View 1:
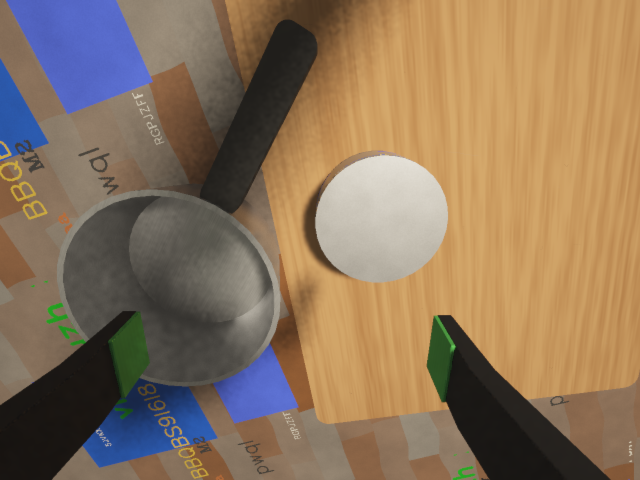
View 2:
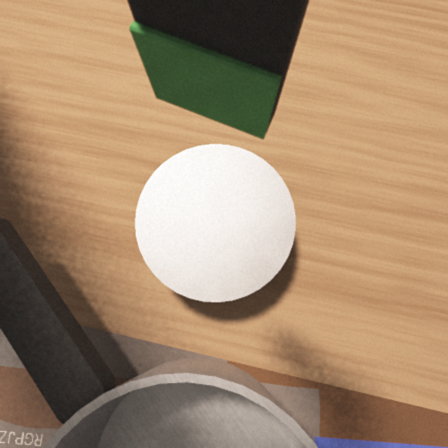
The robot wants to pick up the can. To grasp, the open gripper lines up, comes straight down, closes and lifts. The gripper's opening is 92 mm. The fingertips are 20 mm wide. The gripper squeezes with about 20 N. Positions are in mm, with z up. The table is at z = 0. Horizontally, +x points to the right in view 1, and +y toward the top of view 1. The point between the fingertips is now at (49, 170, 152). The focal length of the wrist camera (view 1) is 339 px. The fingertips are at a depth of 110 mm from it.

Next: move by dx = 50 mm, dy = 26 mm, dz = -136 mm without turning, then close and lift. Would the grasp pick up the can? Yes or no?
Yes

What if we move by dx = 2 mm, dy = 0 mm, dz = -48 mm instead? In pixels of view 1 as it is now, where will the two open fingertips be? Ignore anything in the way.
(200, 273) and (401, 276)

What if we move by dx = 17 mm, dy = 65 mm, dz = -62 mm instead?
(229, 123) and (442, 126)
